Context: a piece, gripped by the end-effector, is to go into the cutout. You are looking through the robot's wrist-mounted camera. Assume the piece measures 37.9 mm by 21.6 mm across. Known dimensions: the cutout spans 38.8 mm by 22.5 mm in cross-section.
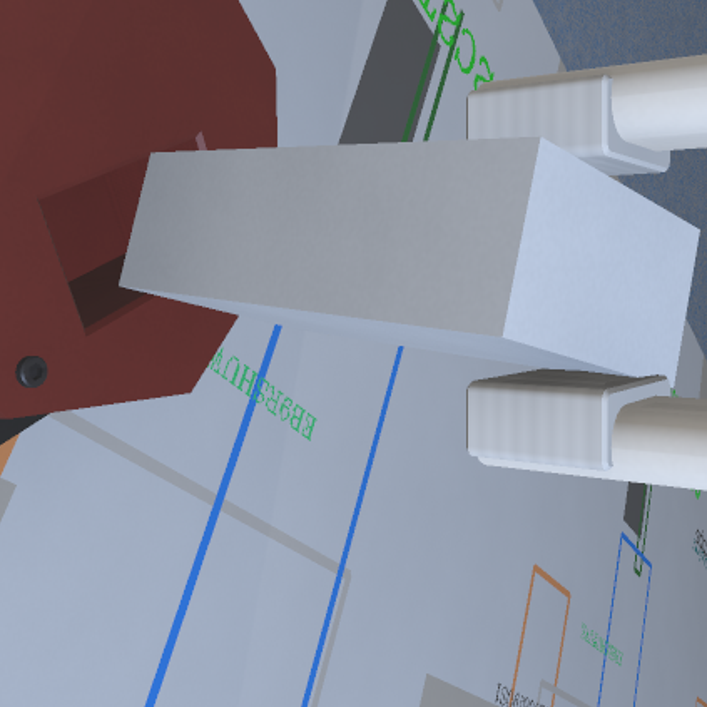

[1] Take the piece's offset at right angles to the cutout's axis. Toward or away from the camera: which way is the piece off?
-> Away from the camera
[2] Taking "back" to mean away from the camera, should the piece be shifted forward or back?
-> forward
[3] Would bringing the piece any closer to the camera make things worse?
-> No
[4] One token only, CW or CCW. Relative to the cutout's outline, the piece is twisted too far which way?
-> CW
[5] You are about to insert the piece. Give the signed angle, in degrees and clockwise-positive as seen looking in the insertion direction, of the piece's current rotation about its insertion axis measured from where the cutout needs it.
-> +35°
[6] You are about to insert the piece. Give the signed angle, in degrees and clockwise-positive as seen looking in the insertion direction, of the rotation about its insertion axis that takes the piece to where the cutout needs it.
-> -35°
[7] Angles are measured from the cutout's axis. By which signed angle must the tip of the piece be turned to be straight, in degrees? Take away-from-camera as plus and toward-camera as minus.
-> -14°
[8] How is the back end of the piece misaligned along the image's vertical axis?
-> Tilted down
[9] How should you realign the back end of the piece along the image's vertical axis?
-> Tilt it up
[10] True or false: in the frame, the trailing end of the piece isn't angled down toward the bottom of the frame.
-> False
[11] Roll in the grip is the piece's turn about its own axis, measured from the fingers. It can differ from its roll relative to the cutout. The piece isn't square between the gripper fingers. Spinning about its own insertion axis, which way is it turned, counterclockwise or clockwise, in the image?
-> clockwise
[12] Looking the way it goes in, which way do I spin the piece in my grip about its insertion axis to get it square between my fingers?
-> Counterclockwise
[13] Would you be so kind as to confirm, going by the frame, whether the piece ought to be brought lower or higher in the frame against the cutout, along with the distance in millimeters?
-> Higher, 5 mm
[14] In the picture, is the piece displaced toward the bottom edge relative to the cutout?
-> Yes
